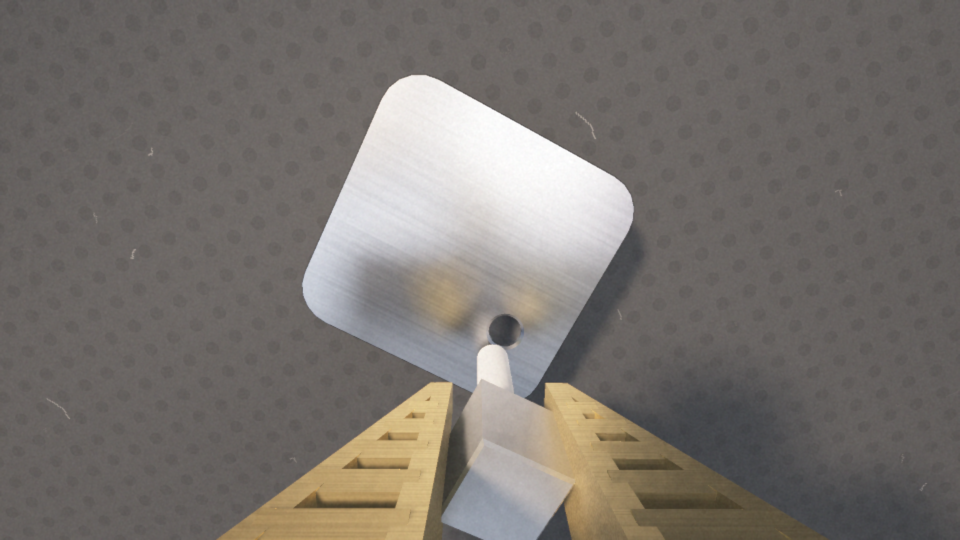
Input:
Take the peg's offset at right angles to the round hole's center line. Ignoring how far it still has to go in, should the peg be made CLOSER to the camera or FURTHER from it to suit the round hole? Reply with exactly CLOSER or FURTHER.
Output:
CLOSER
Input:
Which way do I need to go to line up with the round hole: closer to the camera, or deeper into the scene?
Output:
Closer to the camera.
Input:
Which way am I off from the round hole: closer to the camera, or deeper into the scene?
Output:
Deeper into the scene.
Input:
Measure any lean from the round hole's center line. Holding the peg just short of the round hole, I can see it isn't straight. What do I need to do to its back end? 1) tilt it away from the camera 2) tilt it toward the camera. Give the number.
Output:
2
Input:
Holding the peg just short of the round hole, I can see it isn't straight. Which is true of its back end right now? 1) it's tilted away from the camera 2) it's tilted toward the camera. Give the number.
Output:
1
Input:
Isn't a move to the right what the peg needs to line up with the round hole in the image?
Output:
Yes
